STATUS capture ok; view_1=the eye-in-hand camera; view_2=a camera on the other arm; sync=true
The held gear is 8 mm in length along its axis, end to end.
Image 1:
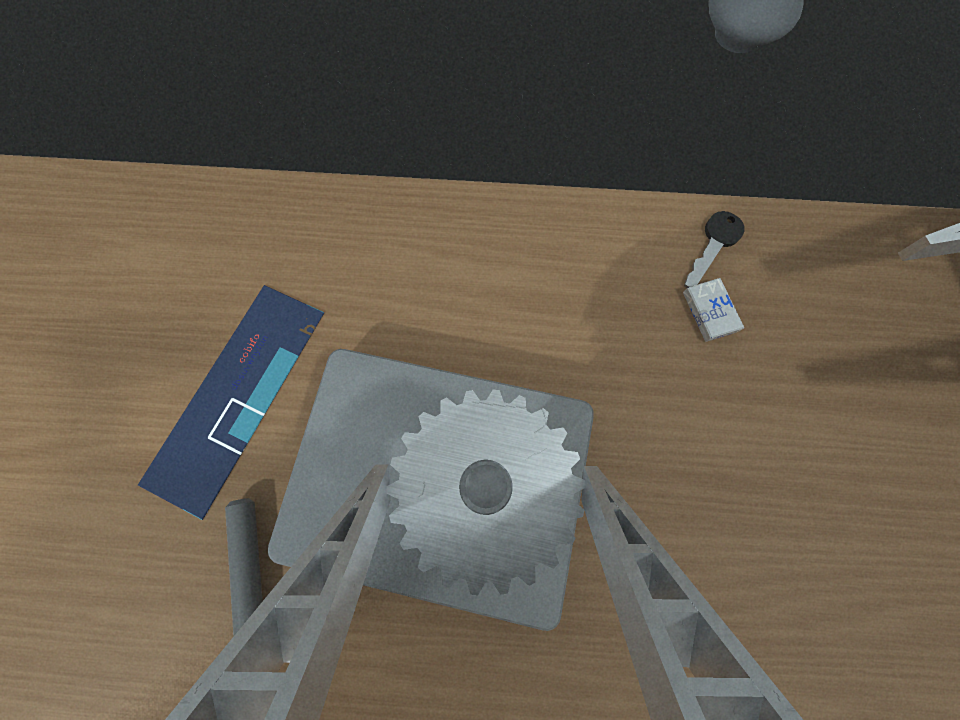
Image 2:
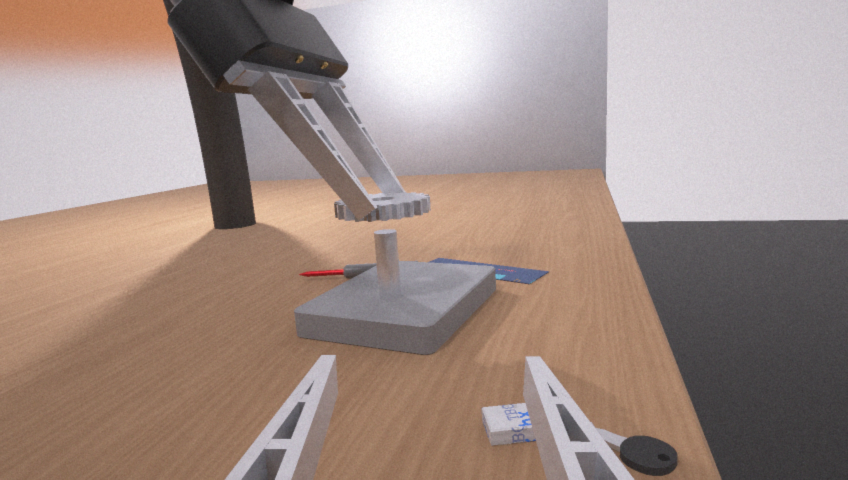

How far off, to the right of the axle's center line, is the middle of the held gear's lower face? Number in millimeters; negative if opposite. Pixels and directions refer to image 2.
-0.2
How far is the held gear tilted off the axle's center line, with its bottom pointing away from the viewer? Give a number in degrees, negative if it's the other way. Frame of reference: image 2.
0.0
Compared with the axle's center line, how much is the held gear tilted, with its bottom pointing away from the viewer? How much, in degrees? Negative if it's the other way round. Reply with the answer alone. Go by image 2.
0.0
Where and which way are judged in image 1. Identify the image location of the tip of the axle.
(486, 486)
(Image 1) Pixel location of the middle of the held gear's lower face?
(485, 487)
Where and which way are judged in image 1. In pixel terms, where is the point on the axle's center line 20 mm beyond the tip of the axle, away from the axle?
(486, 485)
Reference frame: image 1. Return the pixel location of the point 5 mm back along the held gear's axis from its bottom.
(485, 486)
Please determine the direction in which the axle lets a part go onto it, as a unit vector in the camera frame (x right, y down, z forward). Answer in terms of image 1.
[0.01, 0.26, 0.96]
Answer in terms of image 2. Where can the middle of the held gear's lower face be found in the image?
(383, 212)
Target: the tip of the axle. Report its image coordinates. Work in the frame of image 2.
(385, 231)
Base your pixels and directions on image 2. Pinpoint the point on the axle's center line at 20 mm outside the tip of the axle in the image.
(382, 198)
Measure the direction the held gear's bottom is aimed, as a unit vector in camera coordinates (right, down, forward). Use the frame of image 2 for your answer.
[0.06, 0.97, 0.21]
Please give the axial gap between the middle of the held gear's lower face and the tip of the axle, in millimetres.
11.4
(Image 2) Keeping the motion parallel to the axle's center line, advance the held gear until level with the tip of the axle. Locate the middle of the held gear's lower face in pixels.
(384, 231)
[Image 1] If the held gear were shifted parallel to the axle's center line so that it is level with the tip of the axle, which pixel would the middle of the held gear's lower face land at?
(485, 487)
